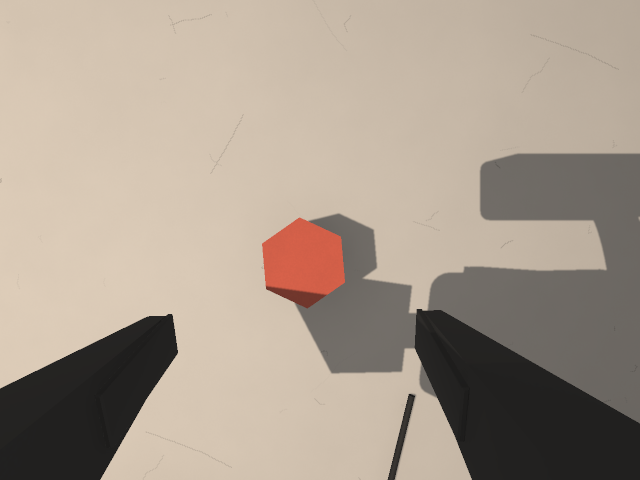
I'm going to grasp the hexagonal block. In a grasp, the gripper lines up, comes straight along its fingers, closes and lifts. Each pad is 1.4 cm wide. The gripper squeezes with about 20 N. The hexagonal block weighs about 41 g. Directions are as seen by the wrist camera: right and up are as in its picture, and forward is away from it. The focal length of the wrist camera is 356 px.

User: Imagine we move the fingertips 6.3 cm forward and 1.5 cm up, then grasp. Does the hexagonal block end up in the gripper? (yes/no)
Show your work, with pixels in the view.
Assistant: Open fingertips: [227, 271] and [382, 267]
Their height above the table: 2.2 cm
Way in: clear.
The fingers overlap it by 2.2 cm from their tips.
Width at the pads: 3.5 cm
Once gripped, the pads press on it head-on.
Weight: about 41 g
Center of mass: [305, 260]
The pads can hold that.
Answer: yes

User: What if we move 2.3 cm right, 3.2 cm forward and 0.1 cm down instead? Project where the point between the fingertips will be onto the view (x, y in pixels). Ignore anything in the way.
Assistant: [355, 313]

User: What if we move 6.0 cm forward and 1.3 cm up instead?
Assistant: [303, 273]

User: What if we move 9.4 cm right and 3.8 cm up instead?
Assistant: [582, 213]
